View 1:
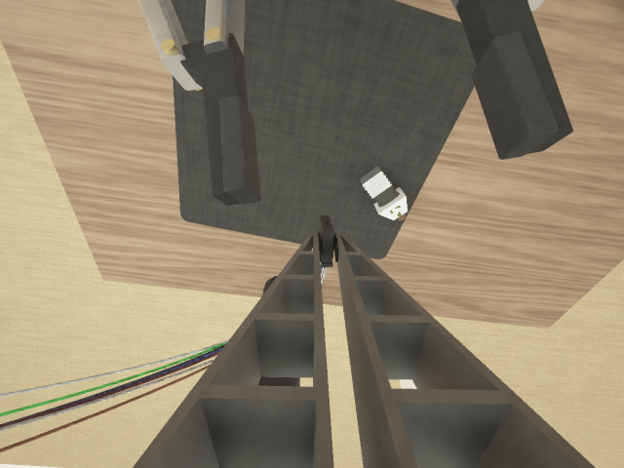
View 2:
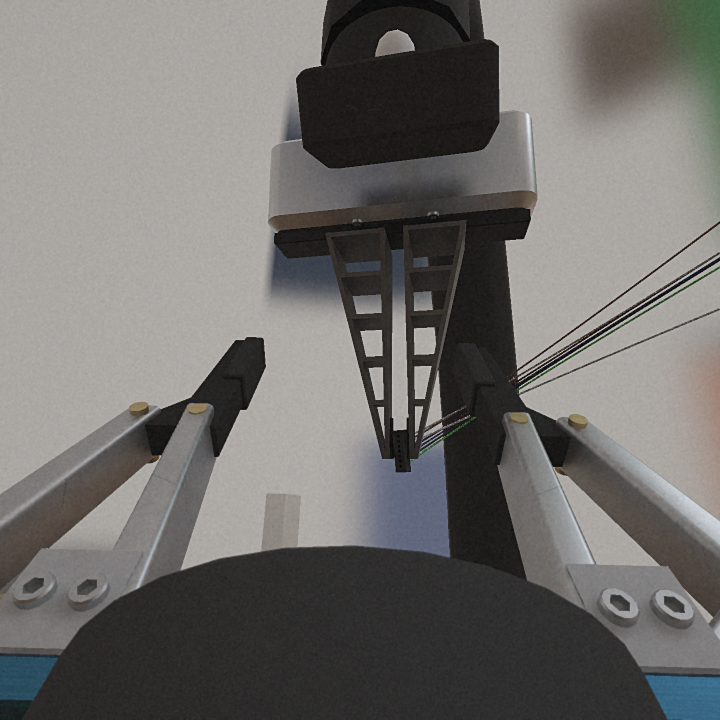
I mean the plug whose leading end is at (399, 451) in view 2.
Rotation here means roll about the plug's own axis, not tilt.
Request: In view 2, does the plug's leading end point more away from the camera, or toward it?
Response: Toward
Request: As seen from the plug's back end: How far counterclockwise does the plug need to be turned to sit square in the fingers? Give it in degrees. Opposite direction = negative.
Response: 4
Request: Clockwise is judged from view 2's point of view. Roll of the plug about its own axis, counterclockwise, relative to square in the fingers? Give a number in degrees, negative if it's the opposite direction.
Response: 4
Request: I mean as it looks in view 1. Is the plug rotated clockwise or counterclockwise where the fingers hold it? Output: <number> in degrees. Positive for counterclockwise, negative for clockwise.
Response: 4
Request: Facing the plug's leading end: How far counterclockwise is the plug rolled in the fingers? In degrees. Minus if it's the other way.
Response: 4
